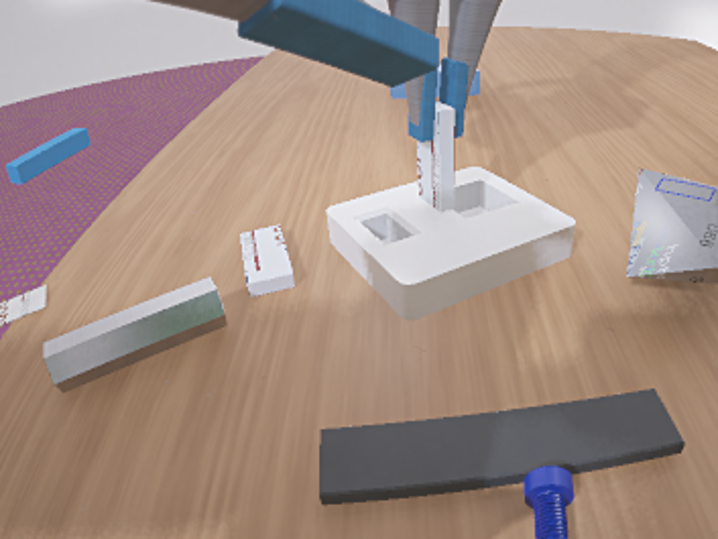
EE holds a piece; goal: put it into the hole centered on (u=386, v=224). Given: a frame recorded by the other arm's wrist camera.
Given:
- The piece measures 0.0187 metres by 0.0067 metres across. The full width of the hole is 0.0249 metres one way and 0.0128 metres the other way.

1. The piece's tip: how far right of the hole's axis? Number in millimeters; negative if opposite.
21.3
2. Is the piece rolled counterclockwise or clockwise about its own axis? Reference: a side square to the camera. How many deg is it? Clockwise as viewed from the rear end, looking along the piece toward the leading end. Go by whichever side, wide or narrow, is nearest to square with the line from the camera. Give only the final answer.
Counterclockwise, 30 deg
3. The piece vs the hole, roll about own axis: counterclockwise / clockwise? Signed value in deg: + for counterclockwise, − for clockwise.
-2
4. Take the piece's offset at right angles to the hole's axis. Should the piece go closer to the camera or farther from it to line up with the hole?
Closer
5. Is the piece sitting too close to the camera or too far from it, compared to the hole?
Too far
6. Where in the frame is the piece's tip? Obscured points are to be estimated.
[436, 203]
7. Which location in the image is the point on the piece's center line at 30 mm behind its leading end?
[434, 136]
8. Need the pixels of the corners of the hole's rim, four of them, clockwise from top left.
[358, 217], [385, 209], [415, 232], [386, 241]
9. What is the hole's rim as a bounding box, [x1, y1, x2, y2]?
[358, 209, 415, 241]
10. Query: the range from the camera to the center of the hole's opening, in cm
22.5 cm
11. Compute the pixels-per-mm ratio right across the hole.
2.5
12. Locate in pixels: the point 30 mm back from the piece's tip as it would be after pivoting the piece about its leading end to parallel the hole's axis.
[435, 136]
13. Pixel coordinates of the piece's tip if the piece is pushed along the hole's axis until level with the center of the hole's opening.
[436, 208]
